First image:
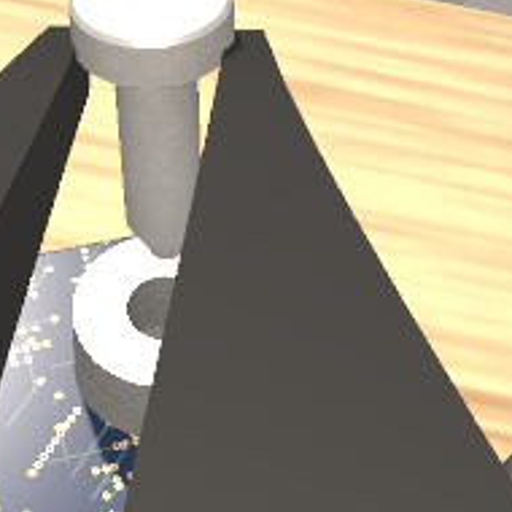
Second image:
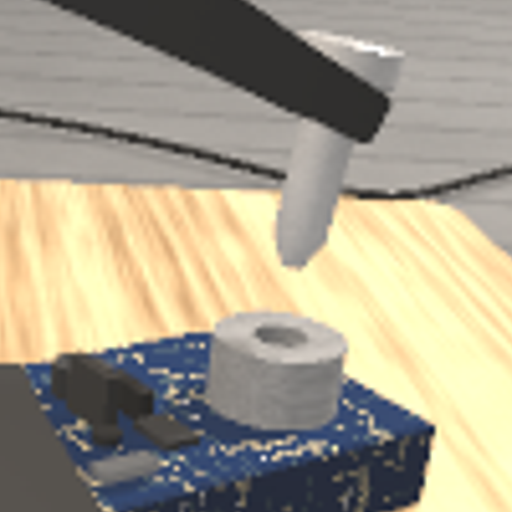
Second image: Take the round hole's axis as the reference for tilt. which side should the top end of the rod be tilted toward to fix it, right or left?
left
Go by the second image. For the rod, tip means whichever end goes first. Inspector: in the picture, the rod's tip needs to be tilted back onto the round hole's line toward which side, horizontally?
Right
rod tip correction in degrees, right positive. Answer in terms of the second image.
6
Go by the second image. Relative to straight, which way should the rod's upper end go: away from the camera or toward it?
Its upper end should go toward the camera.
